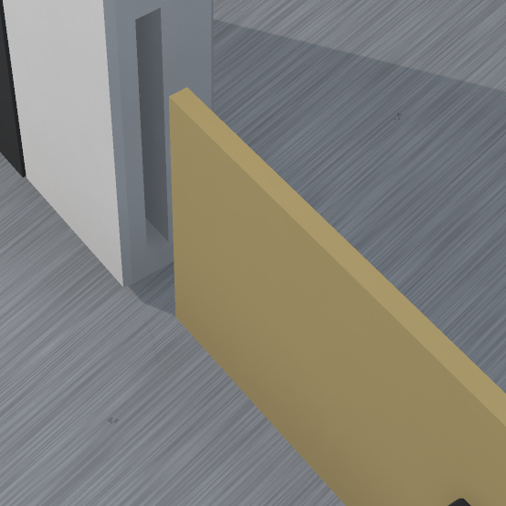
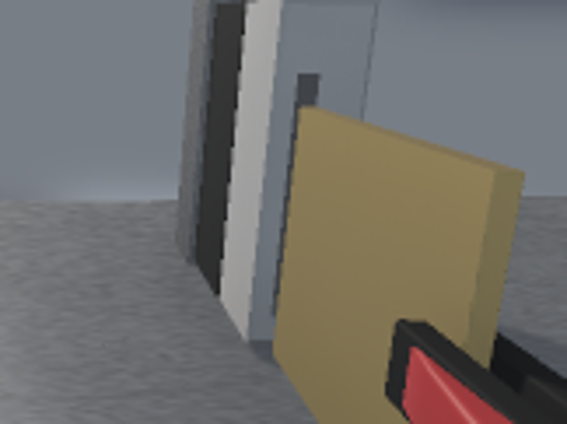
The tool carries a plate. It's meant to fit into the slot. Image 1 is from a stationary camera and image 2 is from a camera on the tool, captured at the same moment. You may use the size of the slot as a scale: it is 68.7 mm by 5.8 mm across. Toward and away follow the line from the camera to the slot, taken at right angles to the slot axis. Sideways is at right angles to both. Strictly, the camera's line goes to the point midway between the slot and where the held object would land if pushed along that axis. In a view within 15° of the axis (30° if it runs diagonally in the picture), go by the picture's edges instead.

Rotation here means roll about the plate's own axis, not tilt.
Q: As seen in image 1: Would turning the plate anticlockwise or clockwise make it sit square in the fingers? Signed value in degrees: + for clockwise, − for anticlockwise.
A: 0
